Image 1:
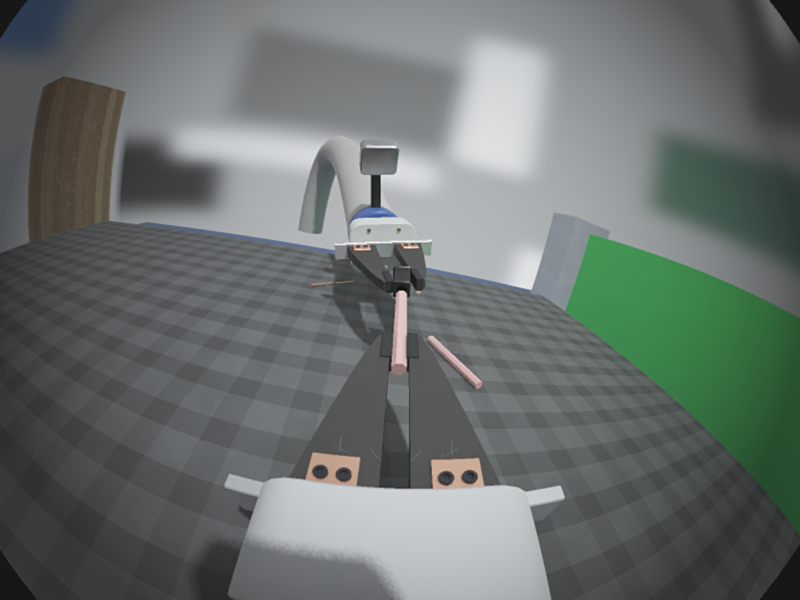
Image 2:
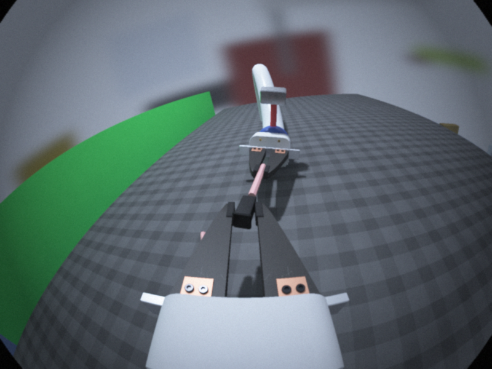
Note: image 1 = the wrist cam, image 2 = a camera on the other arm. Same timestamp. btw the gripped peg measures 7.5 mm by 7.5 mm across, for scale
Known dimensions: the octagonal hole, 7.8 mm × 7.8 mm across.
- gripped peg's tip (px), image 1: [401, 295]
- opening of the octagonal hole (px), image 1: [401, 289]
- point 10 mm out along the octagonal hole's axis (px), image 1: [401, 295]
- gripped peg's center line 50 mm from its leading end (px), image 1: [400, 331]
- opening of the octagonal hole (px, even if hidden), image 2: [249, 201]
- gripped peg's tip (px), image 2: [251, 196]
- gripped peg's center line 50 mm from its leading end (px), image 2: [259, 176]
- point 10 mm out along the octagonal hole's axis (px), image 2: [251, 196]
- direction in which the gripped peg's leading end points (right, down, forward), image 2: [-0.23, 0.43, -0.87]
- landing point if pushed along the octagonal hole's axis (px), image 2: [249, 201]
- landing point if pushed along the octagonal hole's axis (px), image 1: [401, 289]
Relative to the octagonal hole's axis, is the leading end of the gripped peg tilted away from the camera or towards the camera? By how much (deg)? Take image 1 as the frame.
0°
